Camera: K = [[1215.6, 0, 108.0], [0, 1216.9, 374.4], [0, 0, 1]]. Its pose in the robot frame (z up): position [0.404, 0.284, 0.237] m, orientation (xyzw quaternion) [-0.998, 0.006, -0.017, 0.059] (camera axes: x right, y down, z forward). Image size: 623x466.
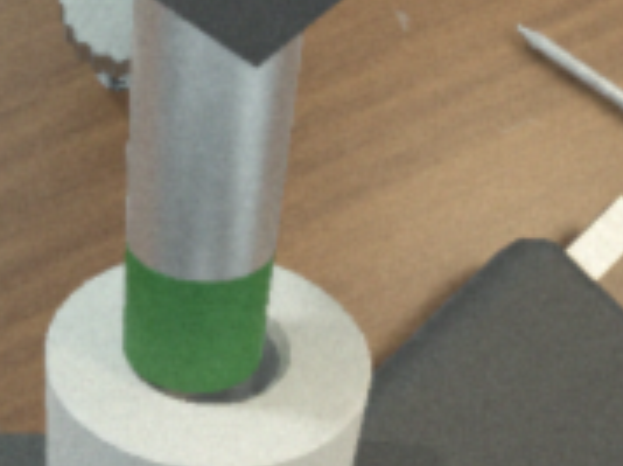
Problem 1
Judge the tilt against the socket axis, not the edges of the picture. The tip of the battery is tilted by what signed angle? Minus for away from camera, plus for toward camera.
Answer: +2.2°

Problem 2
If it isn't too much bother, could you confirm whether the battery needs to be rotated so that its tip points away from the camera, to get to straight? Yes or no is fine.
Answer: Yes

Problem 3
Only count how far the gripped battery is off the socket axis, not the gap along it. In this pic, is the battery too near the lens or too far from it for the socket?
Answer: Too near

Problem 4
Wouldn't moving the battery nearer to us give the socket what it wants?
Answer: No

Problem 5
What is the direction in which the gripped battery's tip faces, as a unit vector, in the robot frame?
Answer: [0.00, -0.68, -0.74]

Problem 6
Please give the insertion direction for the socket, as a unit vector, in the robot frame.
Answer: [0.00, -0.65, -0.76]
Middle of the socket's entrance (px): x=207, y=347
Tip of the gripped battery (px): x=191, y=350
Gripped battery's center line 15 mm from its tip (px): x=205, y=177
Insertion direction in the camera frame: [-0.02, 0.73, 0.68]
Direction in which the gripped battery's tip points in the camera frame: [-0.02, 0.76, 0.65]

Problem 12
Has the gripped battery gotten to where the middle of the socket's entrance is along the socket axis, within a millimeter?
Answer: Yes
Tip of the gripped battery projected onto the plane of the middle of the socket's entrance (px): x=191, y=353
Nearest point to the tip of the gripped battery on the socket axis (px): x=207, y=343
